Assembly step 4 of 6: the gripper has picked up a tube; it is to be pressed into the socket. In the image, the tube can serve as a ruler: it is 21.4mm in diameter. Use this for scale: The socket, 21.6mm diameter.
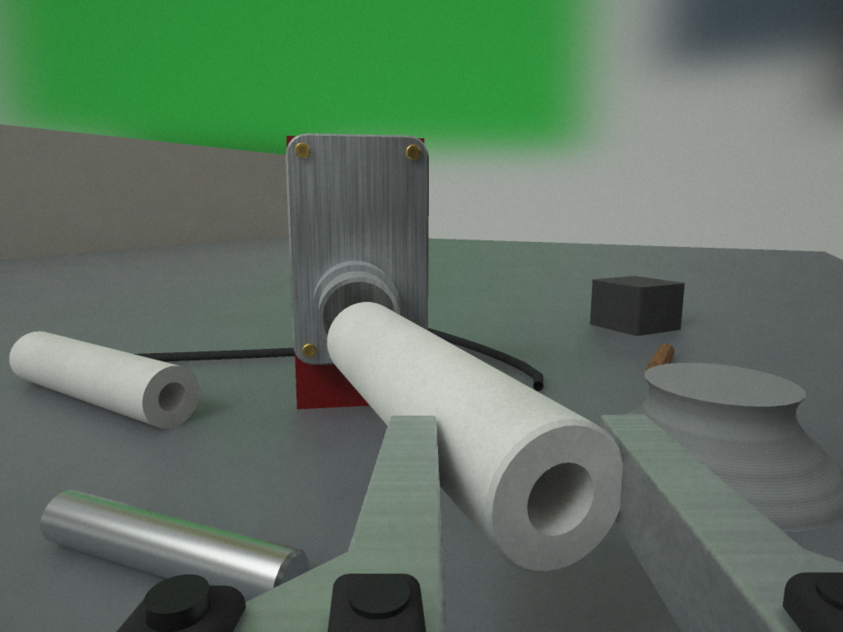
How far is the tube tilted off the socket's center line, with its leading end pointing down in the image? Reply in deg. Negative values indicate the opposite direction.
0
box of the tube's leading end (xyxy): [327, 302, 401, 377]
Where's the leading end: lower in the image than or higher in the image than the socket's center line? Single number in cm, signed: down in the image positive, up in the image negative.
0.37
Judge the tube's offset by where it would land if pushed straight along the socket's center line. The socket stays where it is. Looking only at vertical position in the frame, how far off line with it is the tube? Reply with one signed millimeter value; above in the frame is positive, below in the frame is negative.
-3.7 mm
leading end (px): (365, 340)
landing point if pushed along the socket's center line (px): (362, 330)
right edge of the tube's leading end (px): (402, 337)
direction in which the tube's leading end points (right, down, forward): [-0.35, -0.18, 0.92]
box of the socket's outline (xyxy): [322, 281, 395, 353]
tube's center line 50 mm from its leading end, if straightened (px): (381, 399)
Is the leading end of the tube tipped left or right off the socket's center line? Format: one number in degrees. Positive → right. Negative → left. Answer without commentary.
-12
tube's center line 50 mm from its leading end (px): (432, 394)
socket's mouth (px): (359, 317)
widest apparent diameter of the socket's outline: 73 px
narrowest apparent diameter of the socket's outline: 71 px
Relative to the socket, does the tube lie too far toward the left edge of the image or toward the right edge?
It lies too far toward the right edge.
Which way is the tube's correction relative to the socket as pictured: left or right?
Left
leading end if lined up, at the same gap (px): (362, 327)
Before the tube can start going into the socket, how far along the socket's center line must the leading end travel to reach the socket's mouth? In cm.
Unclear from nearly end-on: roughly 0.50 to 2.40 cm. A look from the side would help.
